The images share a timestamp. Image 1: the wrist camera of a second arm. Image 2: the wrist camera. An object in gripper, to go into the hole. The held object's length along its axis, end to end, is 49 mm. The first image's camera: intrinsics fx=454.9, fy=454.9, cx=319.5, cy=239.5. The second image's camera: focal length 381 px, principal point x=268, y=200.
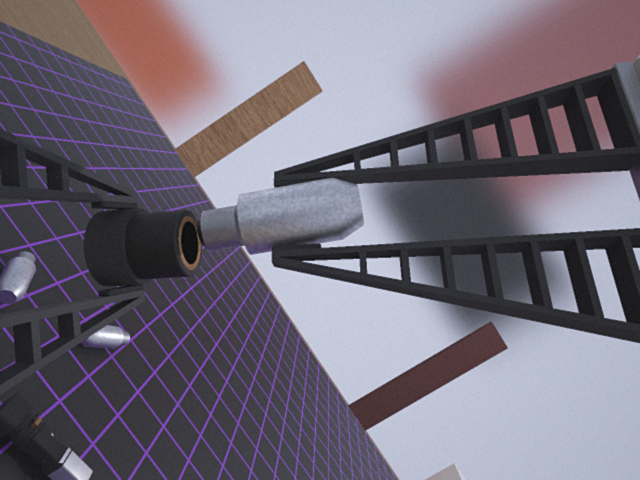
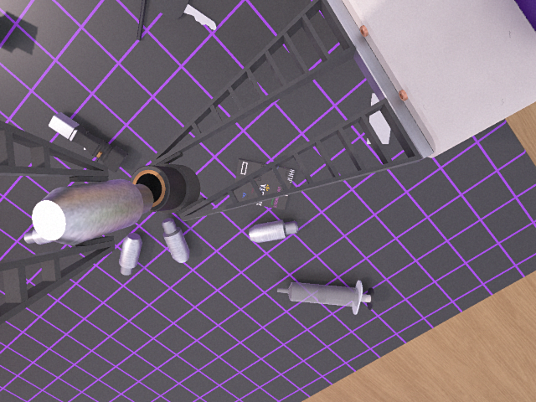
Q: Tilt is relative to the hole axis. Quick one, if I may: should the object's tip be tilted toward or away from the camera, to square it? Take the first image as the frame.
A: Away

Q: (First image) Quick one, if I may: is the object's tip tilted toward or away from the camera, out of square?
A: Toward
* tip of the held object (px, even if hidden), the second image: x=142, y=198
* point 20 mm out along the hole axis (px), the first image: x=254, y=238
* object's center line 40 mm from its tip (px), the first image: x=330, y=210
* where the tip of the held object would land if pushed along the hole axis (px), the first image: x=192, y=232
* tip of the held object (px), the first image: x=202, y=232
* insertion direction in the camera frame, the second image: [0.27, -0.04, 0.96]
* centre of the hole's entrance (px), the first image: x=190, y=242

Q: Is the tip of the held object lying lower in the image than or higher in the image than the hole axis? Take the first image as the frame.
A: higher

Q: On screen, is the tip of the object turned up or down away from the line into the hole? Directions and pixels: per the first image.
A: down
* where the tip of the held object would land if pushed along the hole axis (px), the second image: x=146, y=198
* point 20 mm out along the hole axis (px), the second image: x=118, y=189
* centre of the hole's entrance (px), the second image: x=148, y=188

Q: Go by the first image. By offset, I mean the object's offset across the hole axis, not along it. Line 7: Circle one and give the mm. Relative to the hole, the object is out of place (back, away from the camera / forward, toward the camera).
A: Back, away from the camera, 2.8 mm
